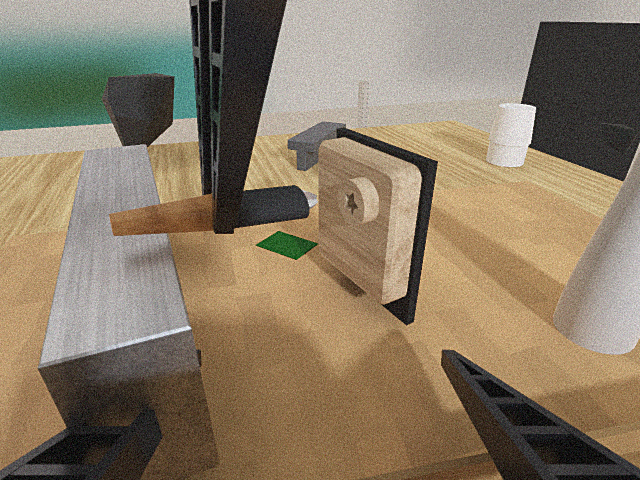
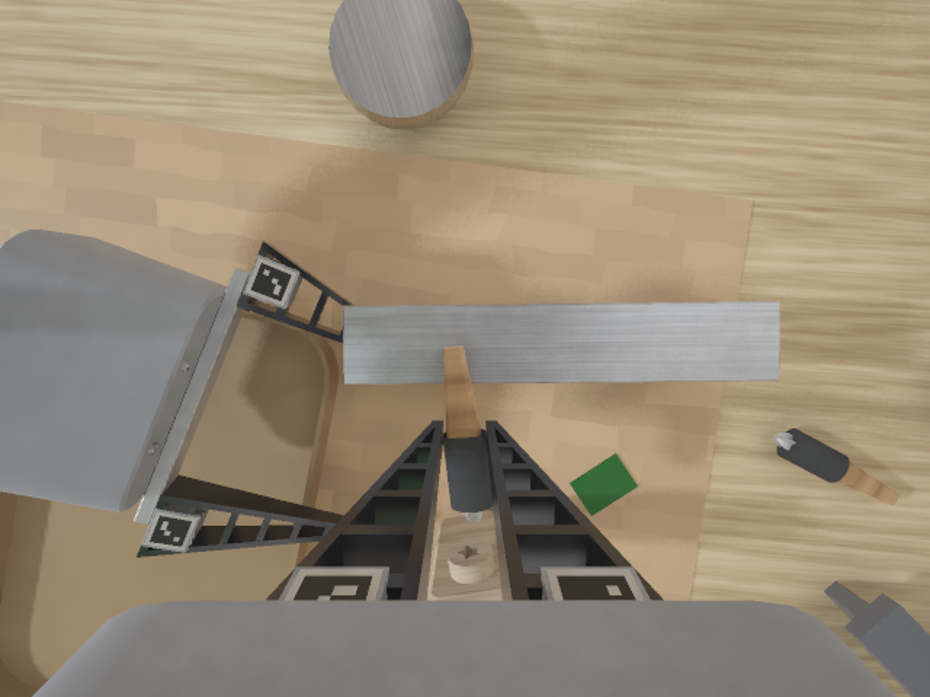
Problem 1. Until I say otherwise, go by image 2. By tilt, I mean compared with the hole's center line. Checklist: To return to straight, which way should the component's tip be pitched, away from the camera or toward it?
The tip should be pitched 5° toward the camera.
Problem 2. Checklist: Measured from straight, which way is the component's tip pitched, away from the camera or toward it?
The tip is pitched 5° away from the camera.
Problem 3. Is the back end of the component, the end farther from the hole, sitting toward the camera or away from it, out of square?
Toward the camera
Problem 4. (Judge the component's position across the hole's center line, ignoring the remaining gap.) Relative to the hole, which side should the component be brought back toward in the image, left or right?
Left
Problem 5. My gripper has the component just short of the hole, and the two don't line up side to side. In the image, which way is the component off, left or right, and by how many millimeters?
Right, 3.6 mm
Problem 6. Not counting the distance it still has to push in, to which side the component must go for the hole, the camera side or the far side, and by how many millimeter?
To the far side, 3.4 mm.
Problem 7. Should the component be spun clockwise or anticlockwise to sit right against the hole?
anticlockwise
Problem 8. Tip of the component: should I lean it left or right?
Right.
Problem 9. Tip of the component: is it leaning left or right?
Left.
